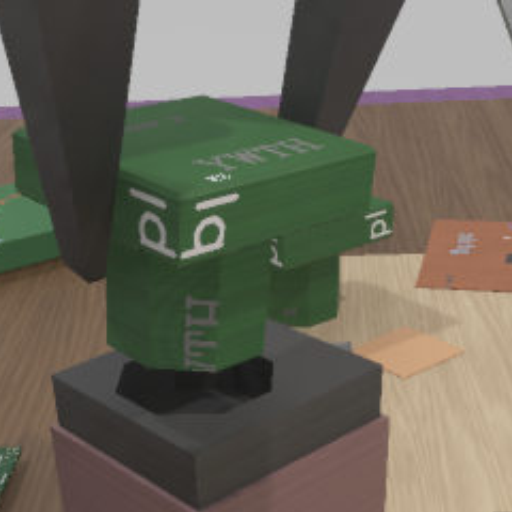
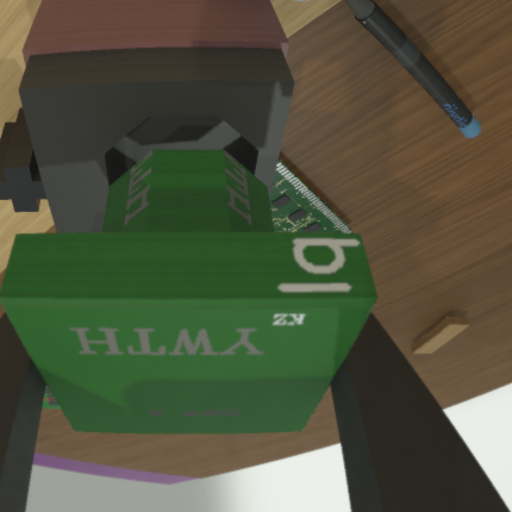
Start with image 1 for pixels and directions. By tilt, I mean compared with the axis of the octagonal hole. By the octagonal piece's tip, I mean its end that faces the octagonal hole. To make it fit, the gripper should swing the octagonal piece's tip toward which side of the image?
Right

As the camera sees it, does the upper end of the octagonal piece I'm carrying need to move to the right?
No

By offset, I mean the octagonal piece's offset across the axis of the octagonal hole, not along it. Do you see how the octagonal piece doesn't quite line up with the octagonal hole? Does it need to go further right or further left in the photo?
It needs to go further right.

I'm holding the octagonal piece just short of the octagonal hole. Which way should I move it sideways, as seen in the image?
Right.
